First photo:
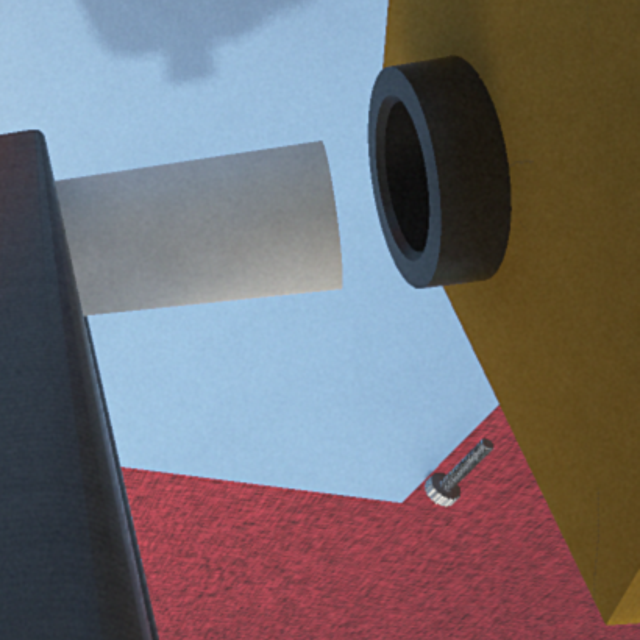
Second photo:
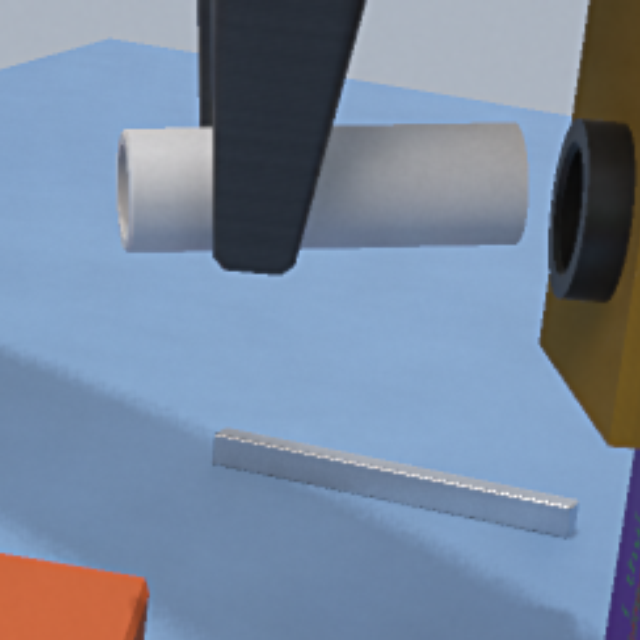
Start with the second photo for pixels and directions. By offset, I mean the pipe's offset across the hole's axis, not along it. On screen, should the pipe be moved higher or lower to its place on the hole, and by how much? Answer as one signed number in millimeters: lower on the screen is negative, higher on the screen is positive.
-3.0 mm
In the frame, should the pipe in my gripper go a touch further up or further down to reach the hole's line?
down
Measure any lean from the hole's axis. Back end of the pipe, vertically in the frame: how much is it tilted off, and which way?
6°, down
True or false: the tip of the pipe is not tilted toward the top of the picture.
False
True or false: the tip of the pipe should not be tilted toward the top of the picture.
True
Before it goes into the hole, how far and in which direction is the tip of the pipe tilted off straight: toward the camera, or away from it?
3° away from the camera
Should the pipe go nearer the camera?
No
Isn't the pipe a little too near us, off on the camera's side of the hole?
Yes
